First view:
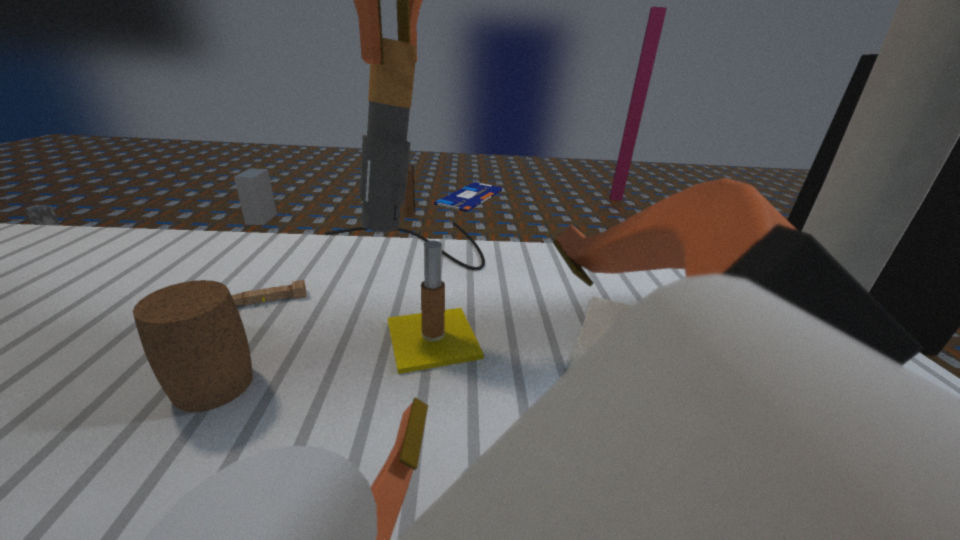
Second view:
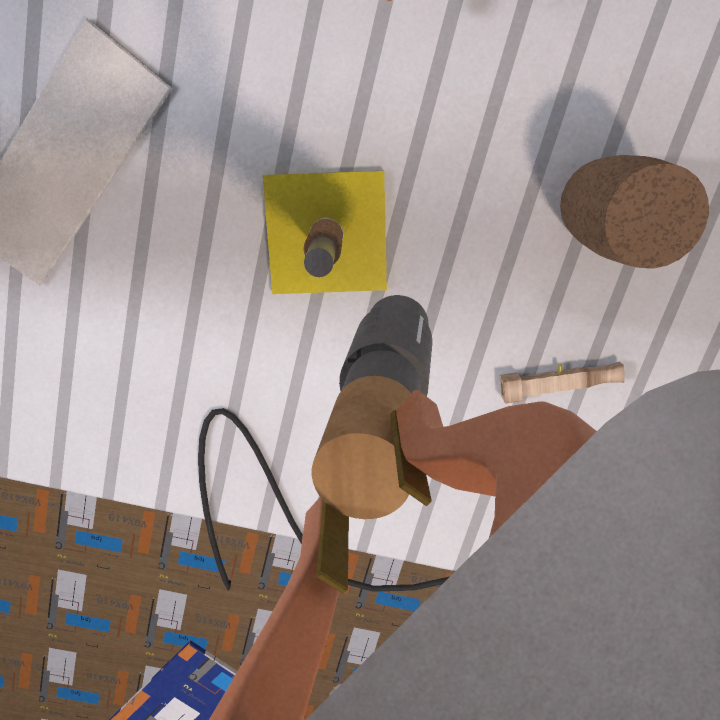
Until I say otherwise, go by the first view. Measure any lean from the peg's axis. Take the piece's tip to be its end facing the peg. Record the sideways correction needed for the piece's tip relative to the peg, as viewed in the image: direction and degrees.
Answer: Right, 8°

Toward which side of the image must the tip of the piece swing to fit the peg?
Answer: Right

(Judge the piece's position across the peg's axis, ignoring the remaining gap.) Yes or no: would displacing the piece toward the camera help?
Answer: Yes

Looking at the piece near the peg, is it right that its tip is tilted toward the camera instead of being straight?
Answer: Yes

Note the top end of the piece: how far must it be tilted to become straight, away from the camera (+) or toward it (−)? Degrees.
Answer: -5°

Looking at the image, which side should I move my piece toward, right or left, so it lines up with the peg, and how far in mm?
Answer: Right, 28.7 mm
